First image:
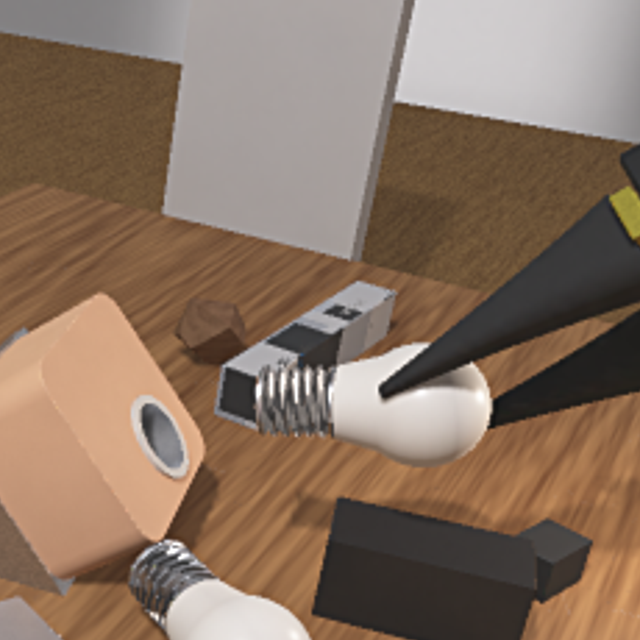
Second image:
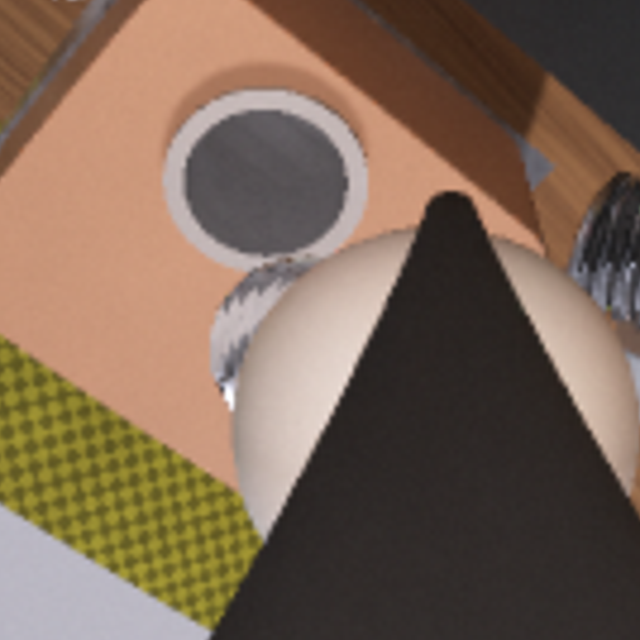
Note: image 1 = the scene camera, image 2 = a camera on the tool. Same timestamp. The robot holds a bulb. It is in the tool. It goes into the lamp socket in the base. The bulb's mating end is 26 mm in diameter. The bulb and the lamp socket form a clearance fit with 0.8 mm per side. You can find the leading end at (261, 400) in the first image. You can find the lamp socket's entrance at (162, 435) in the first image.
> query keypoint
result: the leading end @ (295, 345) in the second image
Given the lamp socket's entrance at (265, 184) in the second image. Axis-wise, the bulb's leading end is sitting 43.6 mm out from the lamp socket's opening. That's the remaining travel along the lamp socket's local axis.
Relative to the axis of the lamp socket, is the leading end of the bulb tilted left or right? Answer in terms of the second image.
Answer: left

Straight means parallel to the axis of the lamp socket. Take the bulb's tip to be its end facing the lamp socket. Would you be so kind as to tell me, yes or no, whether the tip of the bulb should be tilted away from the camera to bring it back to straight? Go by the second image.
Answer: No

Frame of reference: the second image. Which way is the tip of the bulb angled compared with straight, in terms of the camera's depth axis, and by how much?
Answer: Away from the camera, 24.8°

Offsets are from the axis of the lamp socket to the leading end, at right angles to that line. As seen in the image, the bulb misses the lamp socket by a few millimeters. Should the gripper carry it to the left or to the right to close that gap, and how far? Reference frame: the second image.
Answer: To the left, 6.8 mm

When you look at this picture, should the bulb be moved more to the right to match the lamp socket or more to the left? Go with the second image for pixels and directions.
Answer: left

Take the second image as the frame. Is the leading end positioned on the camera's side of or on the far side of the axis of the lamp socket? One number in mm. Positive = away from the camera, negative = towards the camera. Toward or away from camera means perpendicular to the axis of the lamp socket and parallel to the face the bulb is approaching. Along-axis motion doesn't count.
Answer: 2.6
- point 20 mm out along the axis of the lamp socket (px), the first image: (206, 414)
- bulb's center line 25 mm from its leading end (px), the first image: (334, 402)
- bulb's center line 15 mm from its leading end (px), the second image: (326, 364)
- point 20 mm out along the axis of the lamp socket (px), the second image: (258, 242)
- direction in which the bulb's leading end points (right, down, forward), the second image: [-0.37, -0.19, 0.91]
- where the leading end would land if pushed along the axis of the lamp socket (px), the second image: (304, 202)
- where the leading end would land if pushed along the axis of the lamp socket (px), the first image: (160, 447)
